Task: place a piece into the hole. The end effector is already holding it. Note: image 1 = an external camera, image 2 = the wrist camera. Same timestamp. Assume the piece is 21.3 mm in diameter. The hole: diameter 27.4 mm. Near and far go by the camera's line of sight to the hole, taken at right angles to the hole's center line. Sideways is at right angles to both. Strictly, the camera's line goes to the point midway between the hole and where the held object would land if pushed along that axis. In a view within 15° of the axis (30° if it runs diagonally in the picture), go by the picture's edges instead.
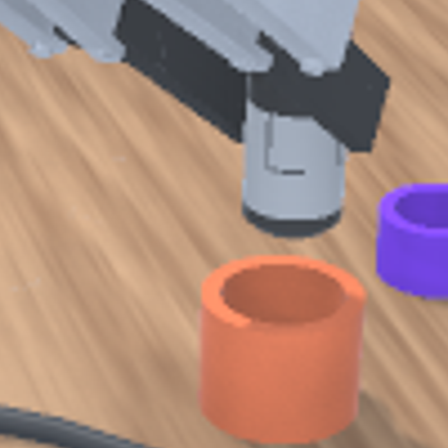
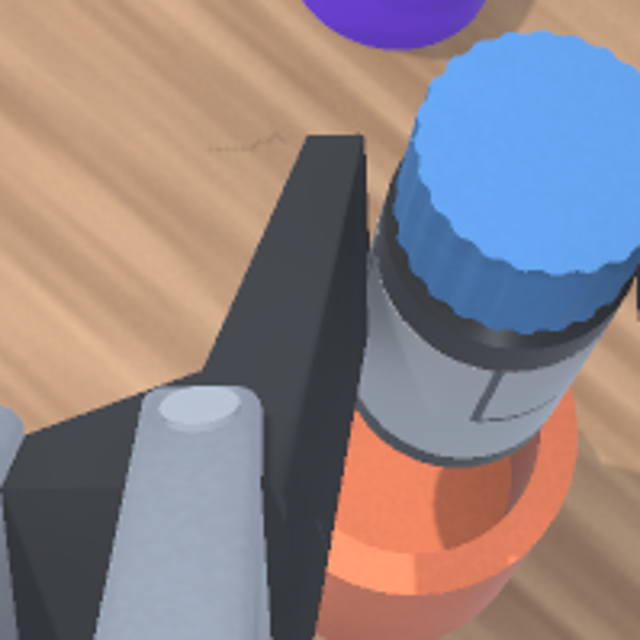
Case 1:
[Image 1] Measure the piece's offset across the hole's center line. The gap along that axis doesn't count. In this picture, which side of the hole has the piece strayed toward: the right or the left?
It has strayed toward the right.
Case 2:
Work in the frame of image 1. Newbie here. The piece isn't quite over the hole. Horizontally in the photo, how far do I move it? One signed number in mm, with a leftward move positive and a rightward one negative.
+1.1 mm
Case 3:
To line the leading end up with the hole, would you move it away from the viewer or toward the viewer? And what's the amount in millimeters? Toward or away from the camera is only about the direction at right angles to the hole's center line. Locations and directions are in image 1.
0.6 mm away
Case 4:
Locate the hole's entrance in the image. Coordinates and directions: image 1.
(283,293)
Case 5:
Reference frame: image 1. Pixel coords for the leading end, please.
(291,220)
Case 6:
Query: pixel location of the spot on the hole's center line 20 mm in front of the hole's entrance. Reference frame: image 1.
(286,211)
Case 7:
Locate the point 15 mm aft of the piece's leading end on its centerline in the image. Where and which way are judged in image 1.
(294,157)
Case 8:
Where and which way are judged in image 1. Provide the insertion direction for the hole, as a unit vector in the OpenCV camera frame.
[0.02, 0.87, 0.49]
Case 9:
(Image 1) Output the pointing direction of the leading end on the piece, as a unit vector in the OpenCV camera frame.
[0.02, 0.87, 0.49]
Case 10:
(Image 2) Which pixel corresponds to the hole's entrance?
(413,424)
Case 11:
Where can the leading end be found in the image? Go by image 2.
(450,366)
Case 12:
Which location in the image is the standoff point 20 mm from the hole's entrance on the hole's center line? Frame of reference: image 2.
(440,360)
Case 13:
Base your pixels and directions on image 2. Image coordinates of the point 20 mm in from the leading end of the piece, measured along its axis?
(485,290)
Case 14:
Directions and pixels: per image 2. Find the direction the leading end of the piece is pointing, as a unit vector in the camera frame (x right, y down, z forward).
[-0.20, 0.47, 0.86]
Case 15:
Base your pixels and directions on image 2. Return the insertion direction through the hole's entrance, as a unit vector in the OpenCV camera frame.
[-0.20, 0.47, 0.86]
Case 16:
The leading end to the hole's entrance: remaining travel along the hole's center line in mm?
18.3 mm
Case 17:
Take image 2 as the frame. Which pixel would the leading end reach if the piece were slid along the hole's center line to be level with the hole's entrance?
(425,424)
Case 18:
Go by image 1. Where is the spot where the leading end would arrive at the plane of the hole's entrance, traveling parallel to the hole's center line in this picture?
(288,295)
